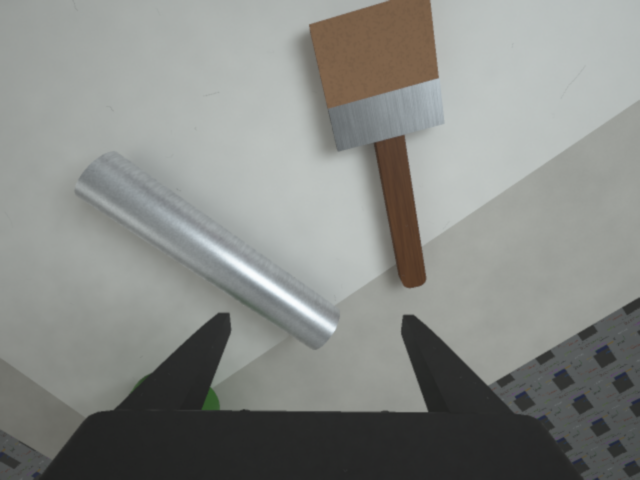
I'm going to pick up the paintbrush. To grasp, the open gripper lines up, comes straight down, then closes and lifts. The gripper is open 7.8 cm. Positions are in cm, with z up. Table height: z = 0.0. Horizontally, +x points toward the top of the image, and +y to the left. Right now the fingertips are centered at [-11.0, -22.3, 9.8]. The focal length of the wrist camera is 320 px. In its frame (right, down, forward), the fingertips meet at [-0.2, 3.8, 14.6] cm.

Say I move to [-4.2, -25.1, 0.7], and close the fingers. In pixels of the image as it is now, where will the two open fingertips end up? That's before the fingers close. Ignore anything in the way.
[299, 149] and [420, 151]

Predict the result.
It's held firmly, and lifts cleanly.
